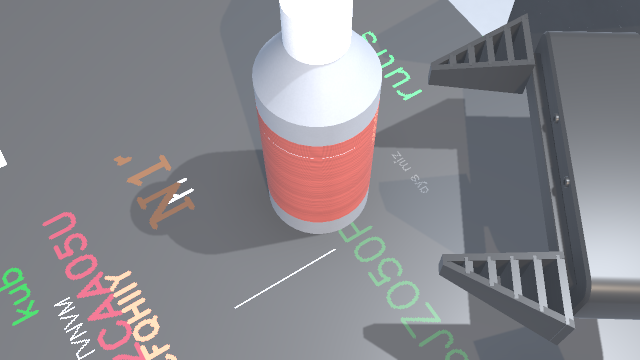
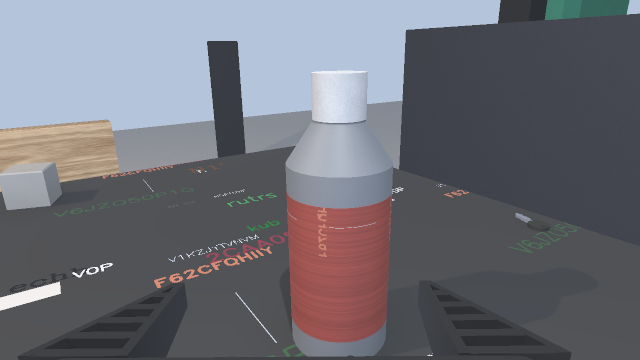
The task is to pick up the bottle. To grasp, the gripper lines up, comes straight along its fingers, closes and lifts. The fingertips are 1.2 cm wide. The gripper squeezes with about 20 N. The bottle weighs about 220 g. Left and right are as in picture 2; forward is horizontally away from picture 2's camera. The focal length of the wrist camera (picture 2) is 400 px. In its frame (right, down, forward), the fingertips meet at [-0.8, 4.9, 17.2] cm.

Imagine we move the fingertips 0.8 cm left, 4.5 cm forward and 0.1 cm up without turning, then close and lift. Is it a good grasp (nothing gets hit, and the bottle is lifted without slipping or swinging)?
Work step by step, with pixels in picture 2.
Open fingertips: [198, 244] and [384, 242]
Their height above the table: 6.5 cm
Way in: a finger hits the bottle at [385, 255].
Answer: No.
